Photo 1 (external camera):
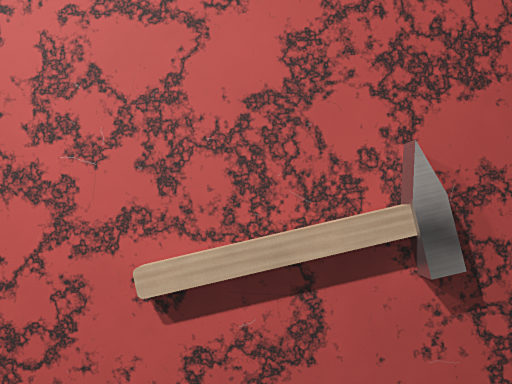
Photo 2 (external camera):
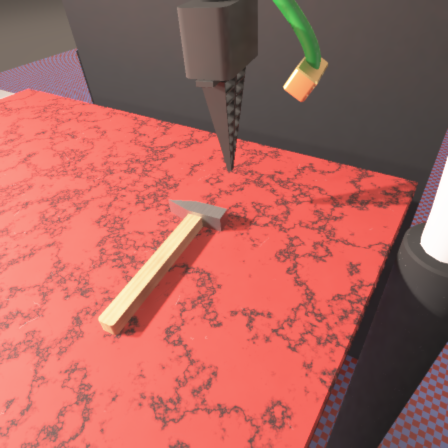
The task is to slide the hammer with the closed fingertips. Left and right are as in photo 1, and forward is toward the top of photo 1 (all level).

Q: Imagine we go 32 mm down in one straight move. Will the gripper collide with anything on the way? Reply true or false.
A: false
